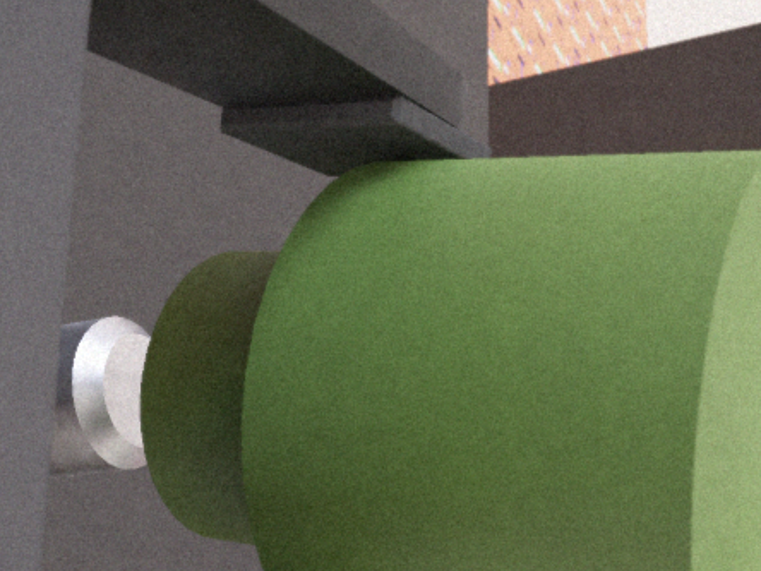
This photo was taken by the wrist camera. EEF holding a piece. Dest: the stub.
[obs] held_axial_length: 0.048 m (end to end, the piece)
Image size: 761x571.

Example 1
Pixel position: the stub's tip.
(141, 390)
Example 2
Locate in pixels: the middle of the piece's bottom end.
(235, 395)
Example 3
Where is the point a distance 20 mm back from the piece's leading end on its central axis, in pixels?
(429, 412)
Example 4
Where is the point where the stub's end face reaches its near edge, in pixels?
(104, 395)
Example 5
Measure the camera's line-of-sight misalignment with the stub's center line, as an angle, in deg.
53
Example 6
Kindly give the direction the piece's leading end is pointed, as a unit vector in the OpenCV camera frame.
[-0.88, -0.07, 0.47]
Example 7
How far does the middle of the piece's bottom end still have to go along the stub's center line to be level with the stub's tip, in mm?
14 mm
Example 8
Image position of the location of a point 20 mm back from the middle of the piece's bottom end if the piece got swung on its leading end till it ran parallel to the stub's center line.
(436, 370)
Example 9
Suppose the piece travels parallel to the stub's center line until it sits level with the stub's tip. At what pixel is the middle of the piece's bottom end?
(109, 411)
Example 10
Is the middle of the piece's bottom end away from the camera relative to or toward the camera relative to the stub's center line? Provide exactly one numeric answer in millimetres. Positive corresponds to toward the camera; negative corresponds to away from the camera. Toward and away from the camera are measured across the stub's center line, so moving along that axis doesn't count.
5
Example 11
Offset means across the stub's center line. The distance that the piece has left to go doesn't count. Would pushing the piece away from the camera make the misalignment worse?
No
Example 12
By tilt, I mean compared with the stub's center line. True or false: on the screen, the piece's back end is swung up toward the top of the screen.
False
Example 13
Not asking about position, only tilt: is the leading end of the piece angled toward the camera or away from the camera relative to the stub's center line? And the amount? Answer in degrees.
5° away
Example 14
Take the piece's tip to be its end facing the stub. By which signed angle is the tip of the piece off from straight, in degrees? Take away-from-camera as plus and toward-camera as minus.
+5°
